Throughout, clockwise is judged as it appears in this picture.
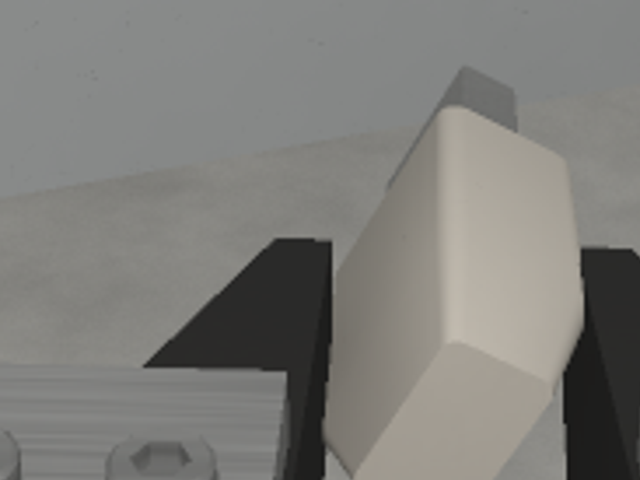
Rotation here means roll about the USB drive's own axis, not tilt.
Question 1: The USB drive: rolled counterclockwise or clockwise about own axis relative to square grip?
Clockwise
